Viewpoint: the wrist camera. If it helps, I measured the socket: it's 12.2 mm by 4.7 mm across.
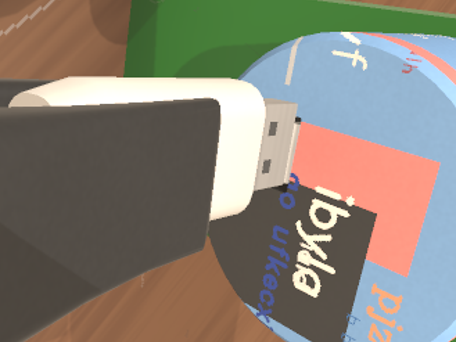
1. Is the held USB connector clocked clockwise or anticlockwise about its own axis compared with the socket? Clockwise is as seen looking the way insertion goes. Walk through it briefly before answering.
Across its leading end, its midline runs from (270, 181) to (285, 100)
Matched to the socket, that would run from (269, 180) to (287, 101)
So it's rolled about 3° anticlockwise
Answer: Anticlockwise
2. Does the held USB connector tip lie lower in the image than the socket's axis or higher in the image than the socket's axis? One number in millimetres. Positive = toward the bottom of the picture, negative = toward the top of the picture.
-1.7
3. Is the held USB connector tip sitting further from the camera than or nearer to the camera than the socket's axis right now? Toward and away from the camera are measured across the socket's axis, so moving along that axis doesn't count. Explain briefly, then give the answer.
Leading end at (277, 141), socket at (281, 152)
Gap along the axis ≈ 5.8 mm
Pushed straight in, it lands at (301, 138)
Its miss has a component of 22.0 px nearer to the camera
Scale that way ≈ 5.47 px/mm
Offset = 22.0 / 5.47 = 4.0 mm
Answer: Nearer
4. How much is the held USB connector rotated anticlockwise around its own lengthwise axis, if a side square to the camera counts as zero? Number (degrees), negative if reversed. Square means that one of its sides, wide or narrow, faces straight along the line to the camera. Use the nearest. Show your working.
Across its leading end, its midline runs from (270, 181) to (285, 100)
Square to the camera, that would run from (282, 182) to (273, 100)
So it's rolled about 18° clockwise
Answer: -18
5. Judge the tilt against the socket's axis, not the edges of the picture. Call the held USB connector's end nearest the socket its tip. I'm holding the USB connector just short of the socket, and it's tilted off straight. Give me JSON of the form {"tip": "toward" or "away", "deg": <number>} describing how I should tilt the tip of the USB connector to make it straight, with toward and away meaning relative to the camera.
{"tip": "toward", "deg": 5}
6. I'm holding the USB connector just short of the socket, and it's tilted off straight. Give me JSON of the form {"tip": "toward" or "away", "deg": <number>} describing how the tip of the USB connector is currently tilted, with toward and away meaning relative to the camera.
{"tip": "away", "deg": 5}
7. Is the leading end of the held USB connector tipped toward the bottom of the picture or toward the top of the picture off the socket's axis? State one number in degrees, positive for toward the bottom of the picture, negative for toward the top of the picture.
1
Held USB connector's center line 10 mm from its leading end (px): (237, 146)
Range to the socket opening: 10.1 cm
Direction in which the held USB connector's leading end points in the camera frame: [0.71, -0.12, 0.69]
